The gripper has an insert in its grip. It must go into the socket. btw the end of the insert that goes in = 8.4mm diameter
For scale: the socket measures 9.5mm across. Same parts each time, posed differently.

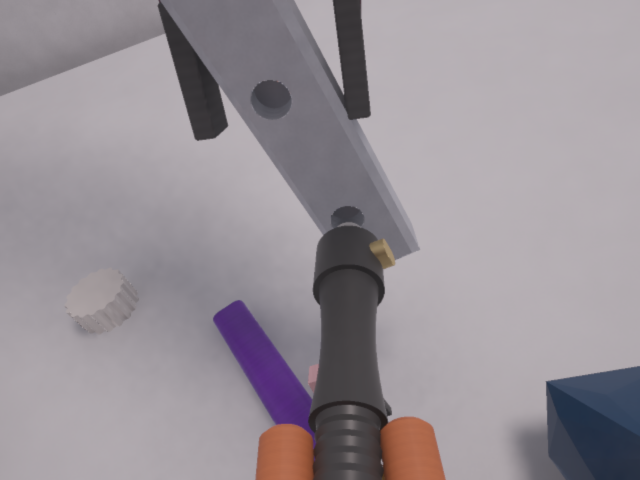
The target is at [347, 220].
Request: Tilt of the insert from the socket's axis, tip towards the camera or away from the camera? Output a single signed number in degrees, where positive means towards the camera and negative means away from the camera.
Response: -1
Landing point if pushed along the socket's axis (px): [347, 221]

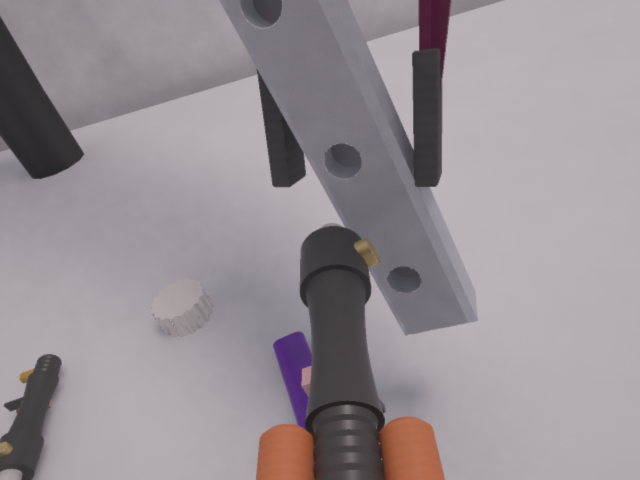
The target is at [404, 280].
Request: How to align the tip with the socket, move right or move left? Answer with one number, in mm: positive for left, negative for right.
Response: -23
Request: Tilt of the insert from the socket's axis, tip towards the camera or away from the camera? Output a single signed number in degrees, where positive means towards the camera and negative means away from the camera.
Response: 1
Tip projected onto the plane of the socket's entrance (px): [333, 230]

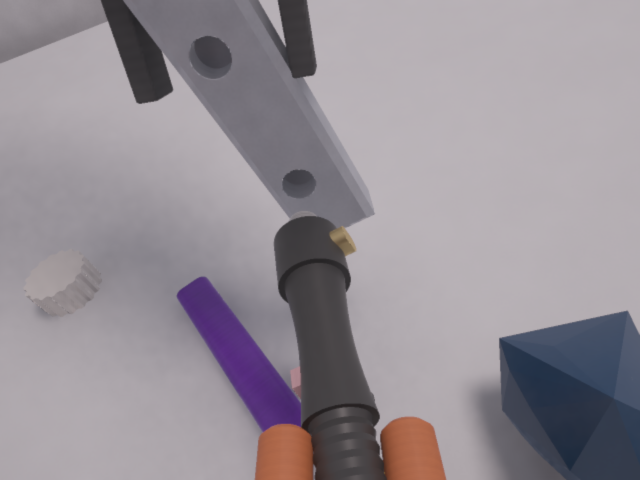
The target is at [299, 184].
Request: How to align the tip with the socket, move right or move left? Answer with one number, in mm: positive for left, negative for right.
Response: 0
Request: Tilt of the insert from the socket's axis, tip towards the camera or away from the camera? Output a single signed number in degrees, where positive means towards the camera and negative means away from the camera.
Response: 3
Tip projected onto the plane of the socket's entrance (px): [301, 198]

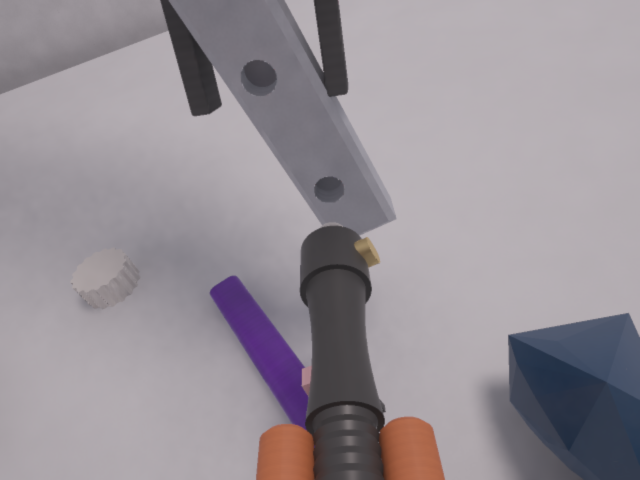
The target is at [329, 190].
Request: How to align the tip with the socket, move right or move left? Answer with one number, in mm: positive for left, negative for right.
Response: 0
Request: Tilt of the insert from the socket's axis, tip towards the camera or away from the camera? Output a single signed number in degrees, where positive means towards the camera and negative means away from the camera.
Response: 0
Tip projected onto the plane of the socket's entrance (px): [328, 191]

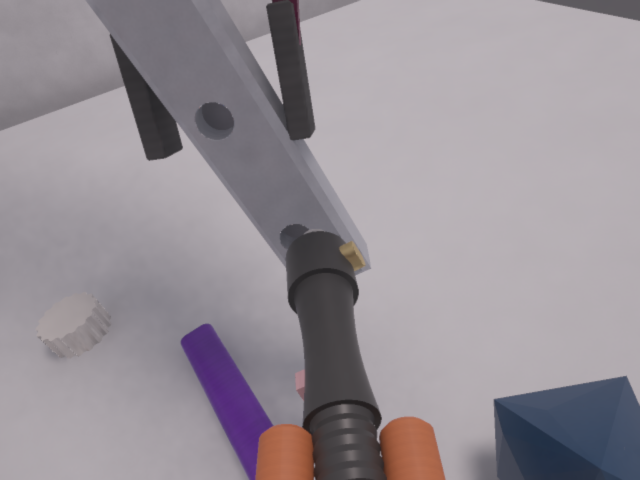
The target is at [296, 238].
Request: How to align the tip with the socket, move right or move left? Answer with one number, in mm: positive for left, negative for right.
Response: 5
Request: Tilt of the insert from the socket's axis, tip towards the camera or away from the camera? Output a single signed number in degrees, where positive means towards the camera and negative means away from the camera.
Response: 2
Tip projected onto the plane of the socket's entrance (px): [315, 228]

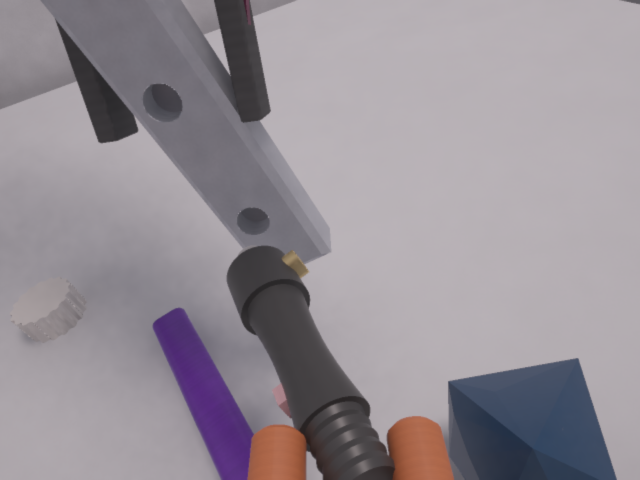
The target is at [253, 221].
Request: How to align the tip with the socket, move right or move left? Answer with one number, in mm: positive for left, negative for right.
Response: 1
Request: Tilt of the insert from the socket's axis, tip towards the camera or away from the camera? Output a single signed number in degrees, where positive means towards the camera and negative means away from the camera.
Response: -7
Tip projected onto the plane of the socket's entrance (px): [255, 232]

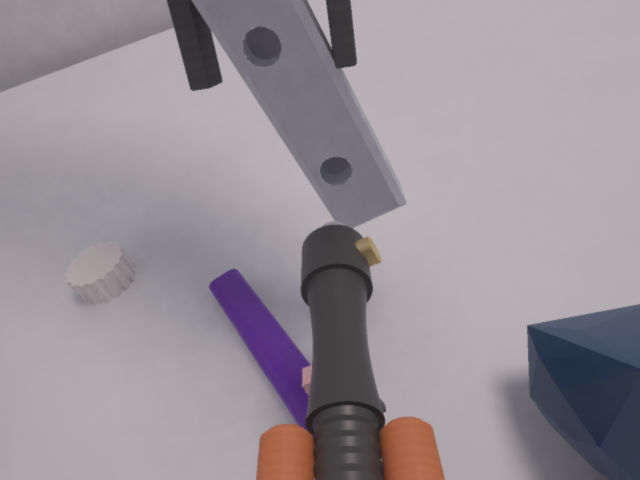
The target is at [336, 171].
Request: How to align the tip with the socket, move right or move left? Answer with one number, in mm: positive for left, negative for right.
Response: -2
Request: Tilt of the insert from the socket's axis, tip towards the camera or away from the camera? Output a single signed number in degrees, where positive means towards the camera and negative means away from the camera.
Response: 1
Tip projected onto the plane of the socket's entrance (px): [330, 196]
